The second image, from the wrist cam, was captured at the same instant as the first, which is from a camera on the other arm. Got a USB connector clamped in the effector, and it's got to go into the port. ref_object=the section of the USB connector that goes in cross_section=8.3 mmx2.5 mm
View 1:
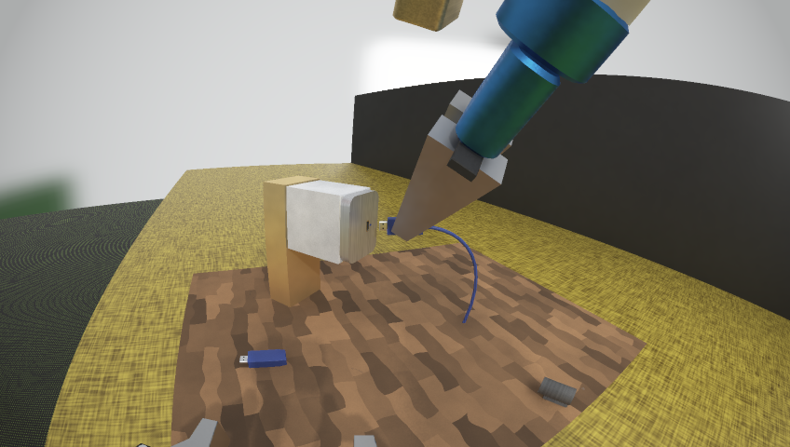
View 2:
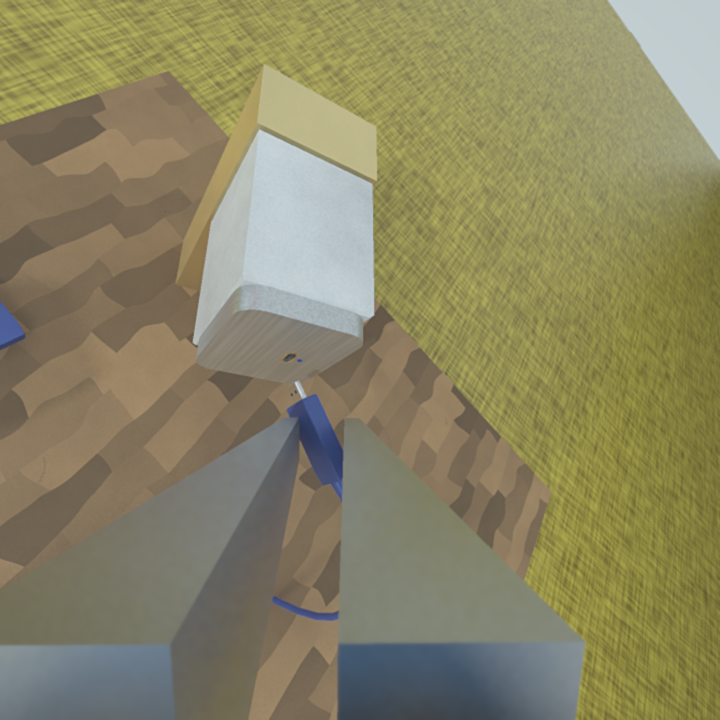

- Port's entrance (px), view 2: [289, 357]
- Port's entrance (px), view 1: [367, 226]
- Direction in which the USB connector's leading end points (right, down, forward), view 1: [-1.00, -0.02, -0.07]

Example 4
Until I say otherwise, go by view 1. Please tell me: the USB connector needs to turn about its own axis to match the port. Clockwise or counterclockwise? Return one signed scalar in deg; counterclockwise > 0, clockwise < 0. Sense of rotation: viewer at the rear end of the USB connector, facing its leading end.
-1
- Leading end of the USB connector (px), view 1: [379, 225]
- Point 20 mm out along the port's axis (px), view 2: [285, 408]
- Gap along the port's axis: 10.9 mm
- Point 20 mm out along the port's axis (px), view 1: [387, 230]

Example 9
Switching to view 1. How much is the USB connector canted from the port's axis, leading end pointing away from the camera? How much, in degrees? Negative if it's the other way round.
-28

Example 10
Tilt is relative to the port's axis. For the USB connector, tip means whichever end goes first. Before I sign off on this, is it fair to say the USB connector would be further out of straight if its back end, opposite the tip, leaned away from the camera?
Yes
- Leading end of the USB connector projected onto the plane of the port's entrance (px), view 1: [368, 223]

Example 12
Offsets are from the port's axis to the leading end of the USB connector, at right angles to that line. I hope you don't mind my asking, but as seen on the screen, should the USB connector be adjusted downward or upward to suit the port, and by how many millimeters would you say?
Downward, 2.3 mm

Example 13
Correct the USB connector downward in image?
Yes
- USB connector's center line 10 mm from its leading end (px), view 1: [390, 226]
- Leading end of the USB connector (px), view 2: [292, 384]

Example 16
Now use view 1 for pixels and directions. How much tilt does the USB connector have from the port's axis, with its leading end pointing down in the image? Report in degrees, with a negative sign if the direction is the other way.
11

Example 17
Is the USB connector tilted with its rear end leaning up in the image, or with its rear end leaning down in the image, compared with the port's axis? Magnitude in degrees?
Up, 11 degrees
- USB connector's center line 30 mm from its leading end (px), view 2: [327, 459]
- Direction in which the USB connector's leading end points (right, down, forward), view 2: [-0.43, -0.90, 0.10]

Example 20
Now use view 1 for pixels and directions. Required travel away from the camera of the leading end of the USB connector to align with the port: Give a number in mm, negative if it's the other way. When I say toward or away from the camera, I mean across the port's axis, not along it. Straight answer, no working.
-0.5

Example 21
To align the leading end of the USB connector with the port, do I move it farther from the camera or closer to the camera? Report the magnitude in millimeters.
Closer, 0.5 mm

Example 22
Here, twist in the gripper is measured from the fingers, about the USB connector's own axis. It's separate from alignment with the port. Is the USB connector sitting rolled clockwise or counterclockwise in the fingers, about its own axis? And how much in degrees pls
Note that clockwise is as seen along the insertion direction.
Clockwise, 33 degrees
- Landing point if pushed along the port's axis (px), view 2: [294, 356]
